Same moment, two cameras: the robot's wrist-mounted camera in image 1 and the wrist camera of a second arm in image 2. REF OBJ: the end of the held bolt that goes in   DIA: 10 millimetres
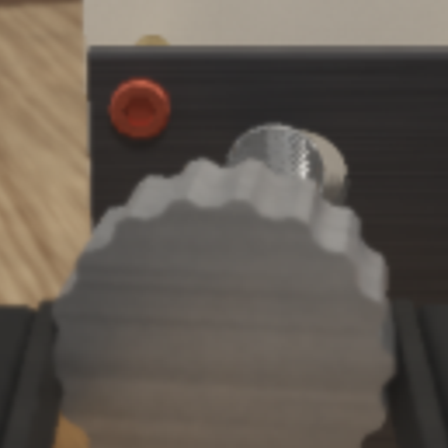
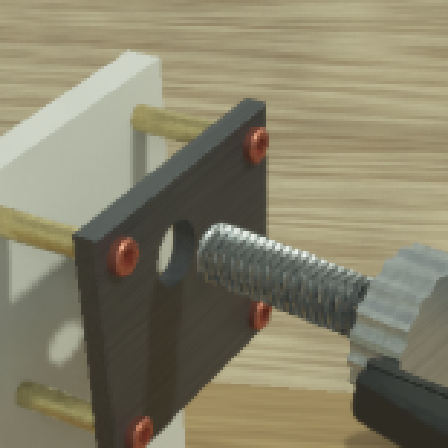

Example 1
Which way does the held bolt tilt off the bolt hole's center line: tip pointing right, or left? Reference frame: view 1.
Right
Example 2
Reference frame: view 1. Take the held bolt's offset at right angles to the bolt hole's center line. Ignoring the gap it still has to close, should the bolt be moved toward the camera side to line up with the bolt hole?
No
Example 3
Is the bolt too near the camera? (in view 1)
Yes
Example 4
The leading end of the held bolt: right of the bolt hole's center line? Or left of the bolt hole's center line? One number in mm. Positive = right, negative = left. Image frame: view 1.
-1.7
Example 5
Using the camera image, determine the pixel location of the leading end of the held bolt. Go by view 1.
(275, 171)
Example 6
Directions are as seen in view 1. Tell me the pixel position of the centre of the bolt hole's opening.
(294, 183)
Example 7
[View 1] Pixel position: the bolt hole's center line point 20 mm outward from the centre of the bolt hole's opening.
(304, 252)
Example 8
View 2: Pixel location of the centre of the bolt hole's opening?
(176, 253)
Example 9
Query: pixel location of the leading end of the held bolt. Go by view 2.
(213, 251)
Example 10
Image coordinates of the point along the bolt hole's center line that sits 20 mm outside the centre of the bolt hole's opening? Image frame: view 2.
(283, 283)
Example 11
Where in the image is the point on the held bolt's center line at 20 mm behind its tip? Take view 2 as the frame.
(316, 291)
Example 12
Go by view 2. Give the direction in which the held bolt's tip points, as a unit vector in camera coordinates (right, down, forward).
[-0.78, -0.37, 0.51]
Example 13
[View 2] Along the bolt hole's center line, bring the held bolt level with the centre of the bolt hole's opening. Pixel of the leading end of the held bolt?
(167, 238)
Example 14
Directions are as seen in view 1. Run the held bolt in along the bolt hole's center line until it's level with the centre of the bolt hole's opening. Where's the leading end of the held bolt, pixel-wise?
(272, 145)
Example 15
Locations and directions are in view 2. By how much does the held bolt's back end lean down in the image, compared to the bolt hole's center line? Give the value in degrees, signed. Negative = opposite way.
5
